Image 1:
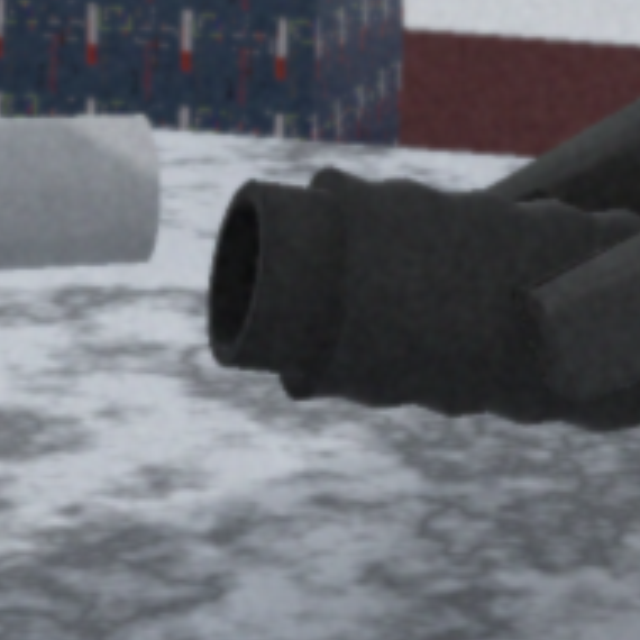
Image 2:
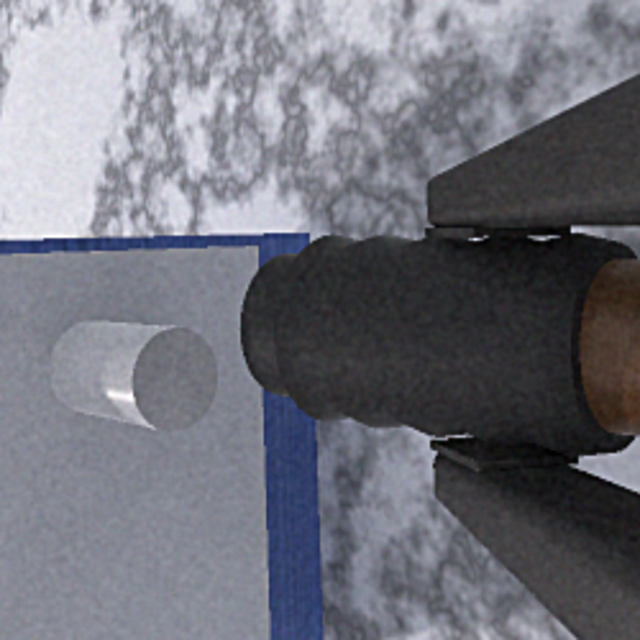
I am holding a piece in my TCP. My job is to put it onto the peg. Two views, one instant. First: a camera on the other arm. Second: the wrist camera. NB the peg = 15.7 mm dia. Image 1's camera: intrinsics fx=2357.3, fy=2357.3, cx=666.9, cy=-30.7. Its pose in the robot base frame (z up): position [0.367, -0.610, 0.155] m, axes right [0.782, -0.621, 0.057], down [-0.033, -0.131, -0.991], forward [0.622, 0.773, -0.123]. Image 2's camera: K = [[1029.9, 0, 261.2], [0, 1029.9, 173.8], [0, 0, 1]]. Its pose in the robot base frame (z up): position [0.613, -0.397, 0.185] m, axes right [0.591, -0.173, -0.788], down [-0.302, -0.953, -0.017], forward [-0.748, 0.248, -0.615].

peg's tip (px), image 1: [142, 189]
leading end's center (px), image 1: [234, 272]
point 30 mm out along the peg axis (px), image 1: [411, 178]
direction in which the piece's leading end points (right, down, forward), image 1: [-0.89, -0.18, -0.42]
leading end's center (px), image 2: [286, 323]
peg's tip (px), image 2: [176, 379]
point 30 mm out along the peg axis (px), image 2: [303, 398]
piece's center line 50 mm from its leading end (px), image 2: [608, 345]
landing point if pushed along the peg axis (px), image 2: [237, 320]
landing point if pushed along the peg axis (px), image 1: [123, 278]
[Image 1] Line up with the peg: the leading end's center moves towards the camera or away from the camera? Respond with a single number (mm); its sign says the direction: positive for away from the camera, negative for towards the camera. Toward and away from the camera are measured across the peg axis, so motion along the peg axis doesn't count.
-11
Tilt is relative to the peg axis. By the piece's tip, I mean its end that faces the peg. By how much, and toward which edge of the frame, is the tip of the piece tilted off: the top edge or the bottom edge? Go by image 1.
10° toward the top edge
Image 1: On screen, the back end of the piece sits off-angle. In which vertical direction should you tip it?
Up
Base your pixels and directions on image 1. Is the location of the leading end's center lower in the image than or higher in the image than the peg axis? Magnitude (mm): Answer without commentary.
lower, 10 mm
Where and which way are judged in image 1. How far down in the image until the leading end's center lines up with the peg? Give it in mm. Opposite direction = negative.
-10
